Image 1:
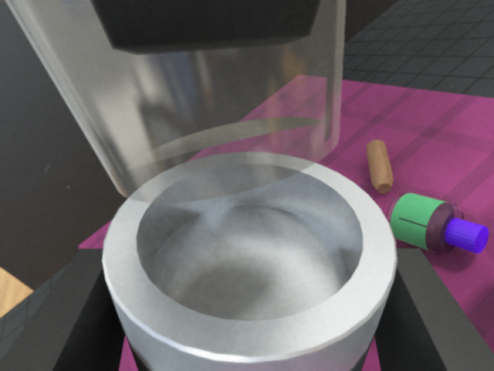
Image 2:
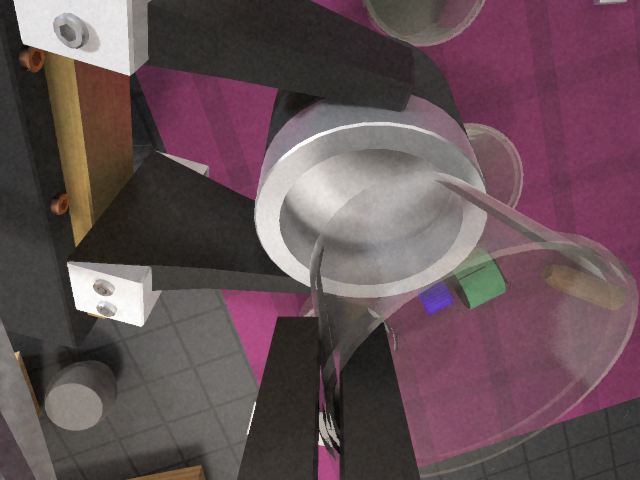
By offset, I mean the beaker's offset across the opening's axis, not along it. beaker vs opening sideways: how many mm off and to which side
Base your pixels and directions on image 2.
6 mm, right
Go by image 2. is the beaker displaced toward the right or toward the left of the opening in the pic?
toward the right
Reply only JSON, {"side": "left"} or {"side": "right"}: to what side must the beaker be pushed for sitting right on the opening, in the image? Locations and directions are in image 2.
{"side": "left"}
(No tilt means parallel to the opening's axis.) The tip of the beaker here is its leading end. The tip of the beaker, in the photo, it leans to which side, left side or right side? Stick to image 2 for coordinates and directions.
left
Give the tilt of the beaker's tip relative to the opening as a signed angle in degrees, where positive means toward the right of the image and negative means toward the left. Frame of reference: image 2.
-17°
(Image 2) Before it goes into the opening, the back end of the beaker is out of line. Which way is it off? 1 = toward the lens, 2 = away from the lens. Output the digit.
1
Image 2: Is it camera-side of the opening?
Yes.
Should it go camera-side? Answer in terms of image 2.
No.
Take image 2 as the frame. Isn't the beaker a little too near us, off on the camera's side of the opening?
Yes
